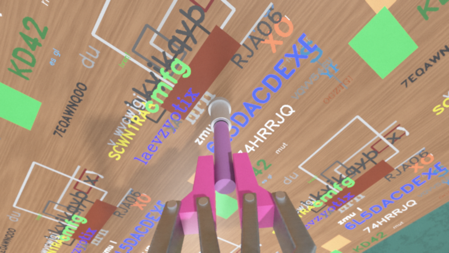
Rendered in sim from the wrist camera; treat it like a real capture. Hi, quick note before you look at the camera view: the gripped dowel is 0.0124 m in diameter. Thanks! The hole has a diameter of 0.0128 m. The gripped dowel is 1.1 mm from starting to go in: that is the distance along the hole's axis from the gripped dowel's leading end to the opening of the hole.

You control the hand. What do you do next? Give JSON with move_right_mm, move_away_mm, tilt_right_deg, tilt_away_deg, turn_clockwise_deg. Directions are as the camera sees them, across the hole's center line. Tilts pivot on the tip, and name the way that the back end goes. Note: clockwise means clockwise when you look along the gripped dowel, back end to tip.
{"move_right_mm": 0.0, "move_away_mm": -0.2, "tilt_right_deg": 0, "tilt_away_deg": 0, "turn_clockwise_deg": 0}
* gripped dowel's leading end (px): [221, 127]
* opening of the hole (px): [221, 126]
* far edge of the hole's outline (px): [221, 133]
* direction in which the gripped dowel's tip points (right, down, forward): [-0.05, -0.52, 0.86]
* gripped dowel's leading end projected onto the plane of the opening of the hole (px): [221, 127]
